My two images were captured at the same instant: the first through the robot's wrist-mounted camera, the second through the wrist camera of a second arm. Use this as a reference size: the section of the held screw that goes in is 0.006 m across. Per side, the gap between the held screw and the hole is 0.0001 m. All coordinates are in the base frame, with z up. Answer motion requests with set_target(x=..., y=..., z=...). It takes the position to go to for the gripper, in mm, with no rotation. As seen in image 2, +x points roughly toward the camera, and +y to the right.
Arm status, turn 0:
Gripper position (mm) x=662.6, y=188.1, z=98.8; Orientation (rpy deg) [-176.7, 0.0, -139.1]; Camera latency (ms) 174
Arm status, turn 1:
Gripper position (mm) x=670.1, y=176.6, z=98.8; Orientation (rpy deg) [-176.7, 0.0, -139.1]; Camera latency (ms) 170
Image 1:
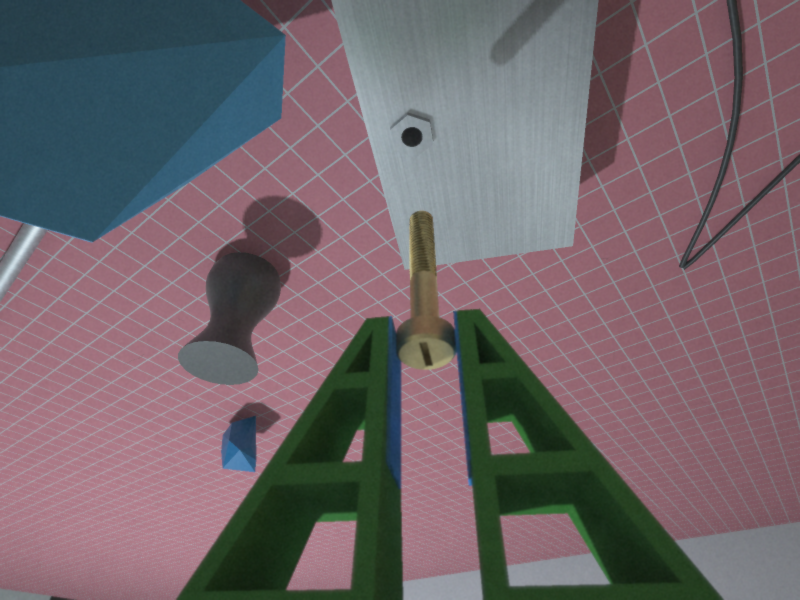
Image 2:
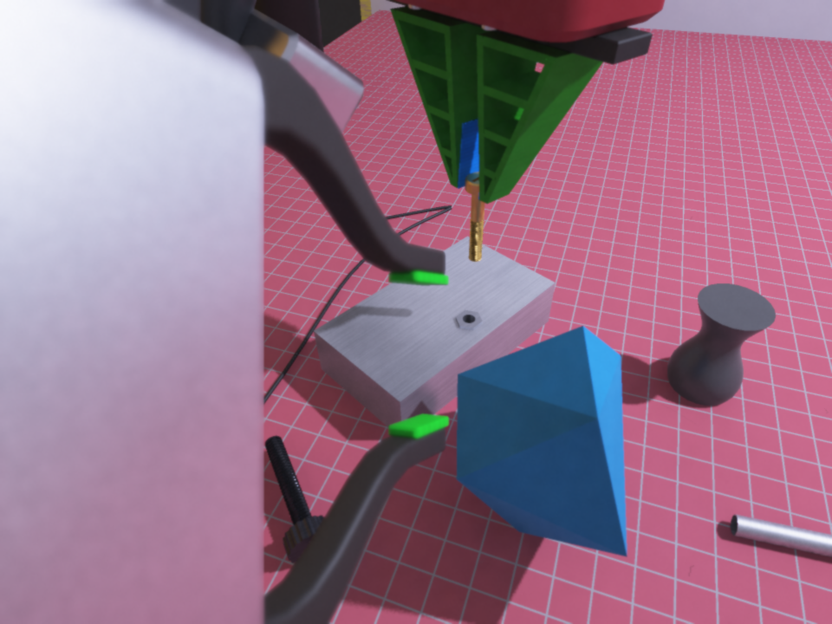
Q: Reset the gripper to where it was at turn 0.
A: set_target(x=662.6, y=188.1, z=98.8)
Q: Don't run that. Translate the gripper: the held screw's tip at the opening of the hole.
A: set_target(x=673.6, y=174.9, z=64.7)
